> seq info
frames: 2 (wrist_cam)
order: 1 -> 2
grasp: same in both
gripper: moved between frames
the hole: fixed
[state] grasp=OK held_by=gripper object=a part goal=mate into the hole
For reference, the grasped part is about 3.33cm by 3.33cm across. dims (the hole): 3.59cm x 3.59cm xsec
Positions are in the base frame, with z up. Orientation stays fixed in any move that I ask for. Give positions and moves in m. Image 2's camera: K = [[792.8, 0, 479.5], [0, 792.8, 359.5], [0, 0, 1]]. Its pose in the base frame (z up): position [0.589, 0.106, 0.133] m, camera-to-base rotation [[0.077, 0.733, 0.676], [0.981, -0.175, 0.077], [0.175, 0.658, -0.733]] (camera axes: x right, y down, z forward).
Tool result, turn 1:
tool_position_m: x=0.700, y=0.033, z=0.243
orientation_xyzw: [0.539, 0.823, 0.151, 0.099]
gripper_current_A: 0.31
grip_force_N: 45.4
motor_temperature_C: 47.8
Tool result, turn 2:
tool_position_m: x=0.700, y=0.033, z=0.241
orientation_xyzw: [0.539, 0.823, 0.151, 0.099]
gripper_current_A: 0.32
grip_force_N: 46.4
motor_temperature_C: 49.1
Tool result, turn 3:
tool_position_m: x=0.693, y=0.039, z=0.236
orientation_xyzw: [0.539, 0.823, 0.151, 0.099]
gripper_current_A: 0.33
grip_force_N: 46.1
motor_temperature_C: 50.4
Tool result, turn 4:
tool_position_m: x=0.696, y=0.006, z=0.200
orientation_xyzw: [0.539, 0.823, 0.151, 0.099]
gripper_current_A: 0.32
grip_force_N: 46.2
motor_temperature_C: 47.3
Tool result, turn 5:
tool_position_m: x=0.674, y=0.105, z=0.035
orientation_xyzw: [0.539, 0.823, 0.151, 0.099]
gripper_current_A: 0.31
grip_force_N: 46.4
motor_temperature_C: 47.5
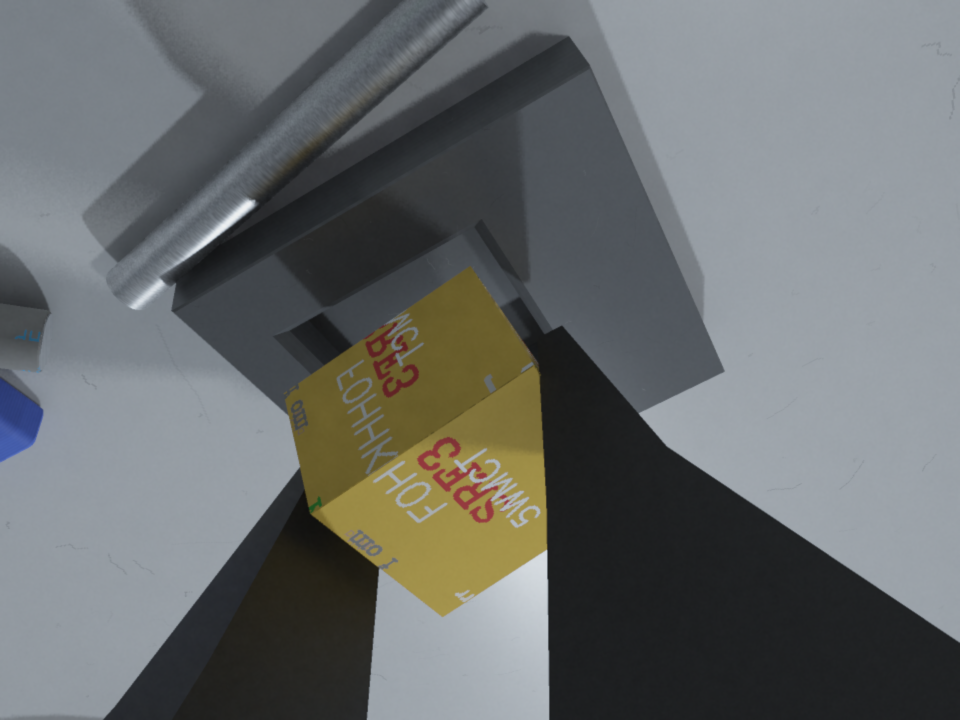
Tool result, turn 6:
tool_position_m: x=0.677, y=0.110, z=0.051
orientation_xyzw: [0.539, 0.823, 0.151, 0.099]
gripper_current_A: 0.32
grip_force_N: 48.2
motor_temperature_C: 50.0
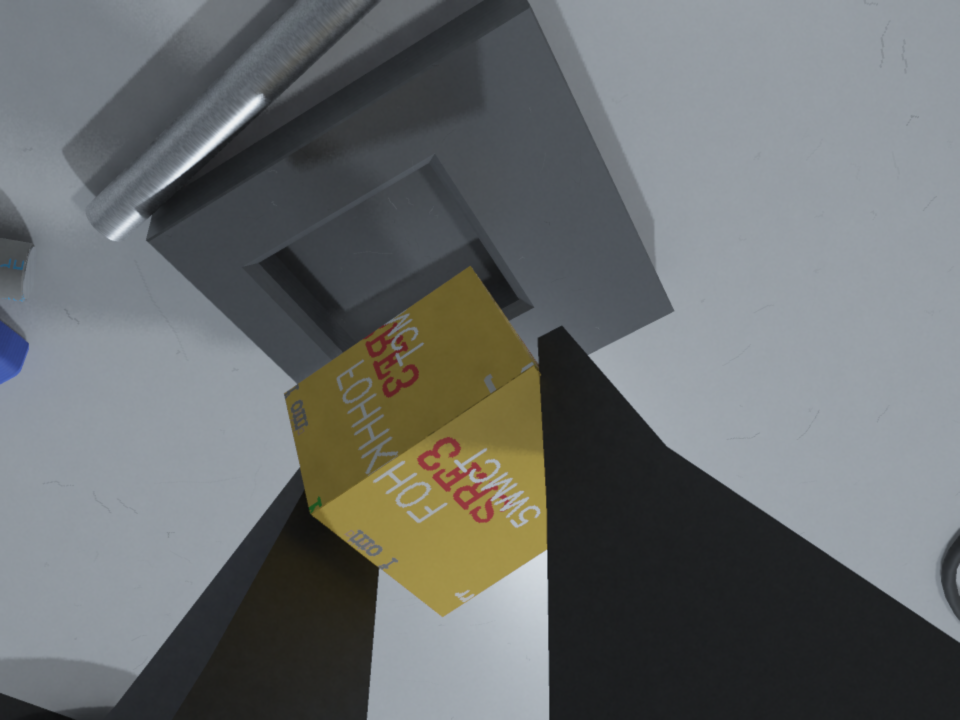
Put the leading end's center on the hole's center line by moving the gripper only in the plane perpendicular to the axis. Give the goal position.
x=0.678, y=0.107, z=0.051
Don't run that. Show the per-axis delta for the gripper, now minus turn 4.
x=-0.019, y=0.104, z=-0.149
